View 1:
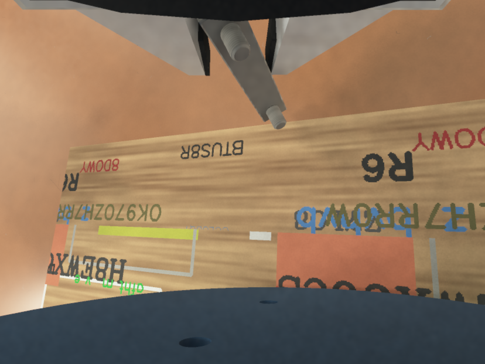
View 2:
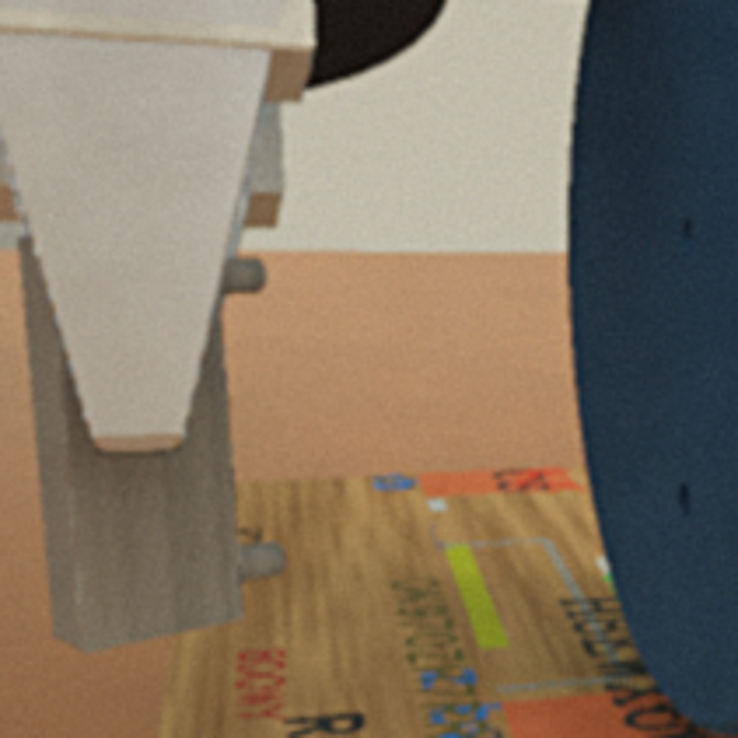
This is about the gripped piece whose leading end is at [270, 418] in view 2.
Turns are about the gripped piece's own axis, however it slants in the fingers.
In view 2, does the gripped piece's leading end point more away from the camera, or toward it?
Away

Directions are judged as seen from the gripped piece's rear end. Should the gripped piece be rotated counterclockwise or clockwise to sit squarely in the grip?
Counterclockwise

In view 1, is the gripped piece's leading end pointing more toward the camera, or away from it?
Toward

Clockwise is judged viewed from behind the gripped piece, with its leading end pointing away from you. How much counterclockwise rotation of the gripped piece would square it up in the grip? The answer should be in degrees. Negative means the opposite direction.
+22
